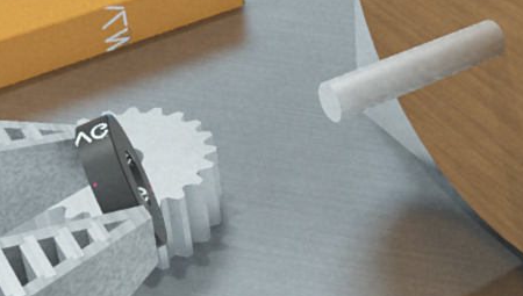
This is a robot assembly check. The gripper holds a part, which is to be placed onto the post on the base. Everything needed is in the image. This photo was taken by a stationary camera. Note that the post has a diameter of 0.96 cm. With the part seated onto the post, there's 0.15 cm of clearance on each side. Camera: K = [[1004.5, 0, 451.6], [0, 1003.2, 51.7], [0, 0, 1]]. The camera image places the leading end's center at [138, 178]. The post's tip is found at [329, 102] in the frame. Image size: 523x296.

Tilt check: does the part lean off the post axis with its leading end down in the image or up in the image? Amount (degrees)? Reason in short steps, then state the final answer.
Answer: Leading end at [138, 178]
10 mm back along its center line: [91, 198]
If it were straight, that would be at [91, 197]
The difference has a component of 1.7 px down in the image
At about 4.91 px/mm, that's 1.7 / 4.91 = 0.3 mm
Its back end leans asin(0.3 / 10) = 2° that way, so its leading end points up in the image
Answer: 2° up
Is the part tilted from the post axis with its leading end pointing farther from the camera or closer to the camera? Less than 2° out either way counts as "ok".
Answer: closer
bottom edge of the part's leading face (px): [167, 243]
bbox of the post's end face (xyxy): [318, 82, 341, 121]
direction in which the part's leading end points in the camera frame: [0.90, -0.39, 0.19]
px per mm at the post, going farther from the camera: 1.8
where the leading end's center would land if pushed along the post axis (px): [326, 104]
